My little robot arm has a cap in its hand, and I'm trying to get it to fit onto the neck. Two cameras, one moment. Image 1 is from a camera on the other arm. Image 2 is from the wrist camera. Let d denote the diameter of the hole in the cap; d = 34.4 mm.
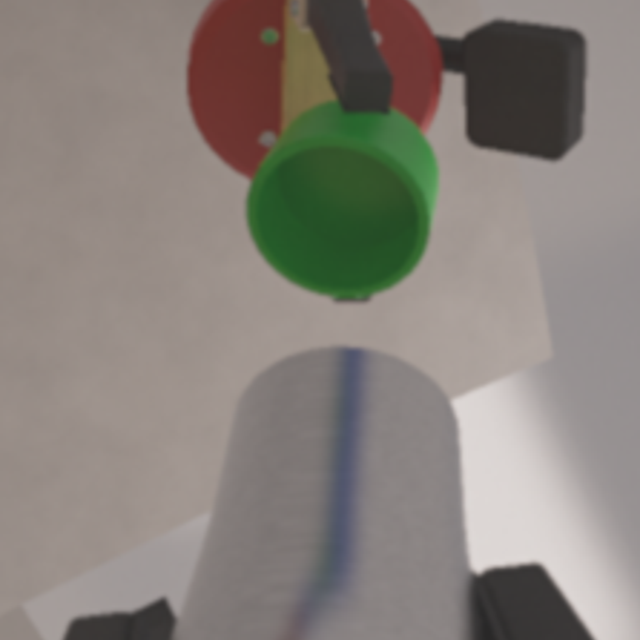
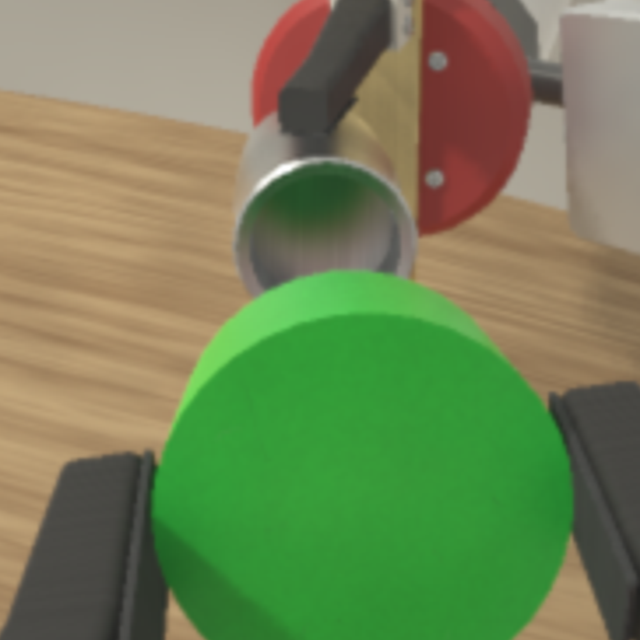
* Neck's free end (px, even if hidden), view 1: (346, 436)
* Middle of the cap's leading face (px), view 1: (336, 221)
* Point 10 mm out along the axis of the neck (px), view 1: (349, 393)
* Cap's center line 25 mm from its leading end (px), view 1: (355, 175)
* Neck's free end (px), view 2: (325, 248)
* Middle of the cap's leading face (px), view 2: (350, 438)
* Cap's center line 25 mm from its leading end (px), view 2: (365, 522)
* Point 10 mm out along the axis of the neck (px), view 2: (327, 262)
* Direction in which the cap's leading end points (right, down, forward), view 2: [0.00, -0.34, 0.94]
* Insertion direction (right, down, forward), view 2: [-0.02, -0.46, 0.89]
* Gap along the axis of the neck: 68.9 mm
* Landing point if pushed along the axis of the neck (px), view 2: (326, 275)
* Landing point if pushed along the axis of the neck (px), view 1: (311, 436)
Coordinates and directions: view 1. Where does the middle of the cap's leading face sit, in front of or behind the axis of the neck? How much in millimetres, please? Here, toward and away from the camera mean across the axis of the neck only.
Behind, 0.6 mm
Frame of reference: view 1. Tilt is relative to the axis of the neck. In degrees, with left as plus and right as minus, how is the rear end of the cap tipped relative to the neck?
-7°
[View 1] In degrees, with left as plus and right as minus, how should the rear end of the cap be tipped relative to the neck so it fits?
+7°
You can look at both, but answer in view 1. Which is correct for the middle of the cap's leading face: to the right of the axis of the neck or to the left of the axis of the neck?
Left
